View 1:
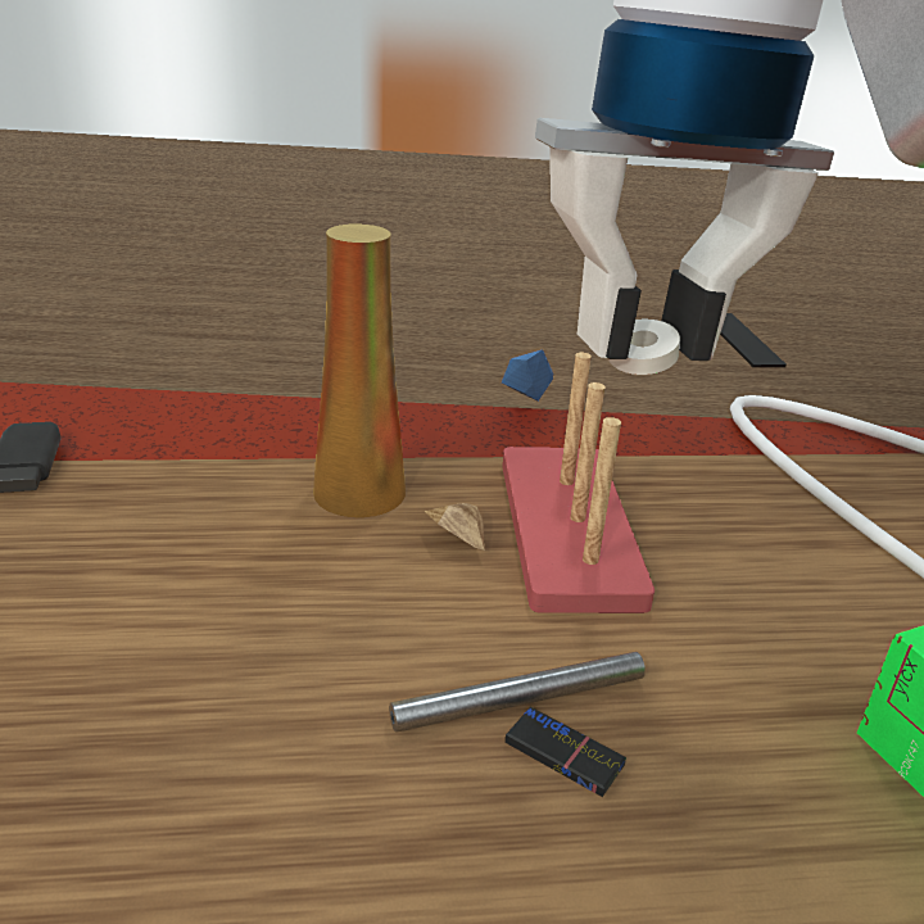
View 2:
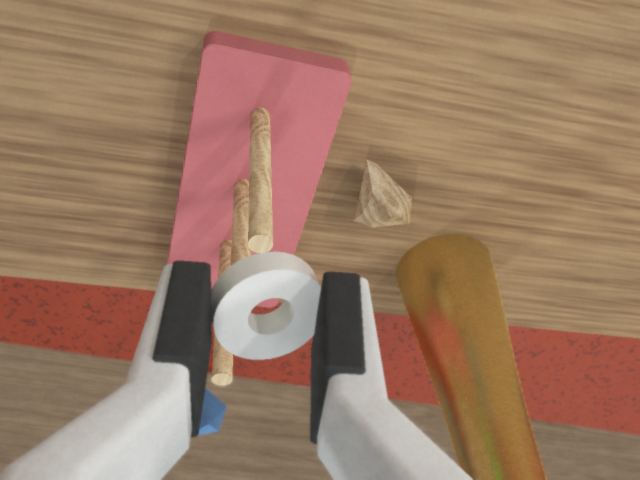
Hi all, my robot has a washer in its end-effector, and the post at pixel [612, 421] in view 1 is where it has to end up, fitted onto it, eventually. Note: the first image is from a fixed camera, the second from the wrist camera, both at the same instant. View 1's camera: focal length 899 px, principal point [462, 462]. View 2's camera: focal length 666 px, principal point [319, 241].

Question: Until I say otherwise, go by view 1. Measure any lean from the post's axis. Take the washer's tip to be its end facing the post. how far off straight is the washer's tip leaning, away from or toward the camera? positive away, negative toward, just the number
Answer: +13°
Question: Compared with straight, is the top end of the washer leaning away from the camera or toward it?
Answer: Toward
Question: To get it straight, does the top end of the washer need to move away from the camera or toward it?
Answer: Away
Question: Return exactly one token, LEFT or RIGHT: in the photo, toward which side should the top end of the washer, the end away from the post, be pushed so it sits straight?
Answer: RIGHT
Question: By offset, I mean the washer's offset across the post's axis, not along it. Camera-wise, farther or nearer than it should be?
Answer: Nearer
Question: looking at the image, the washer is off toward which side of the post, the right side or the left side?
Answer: the right side
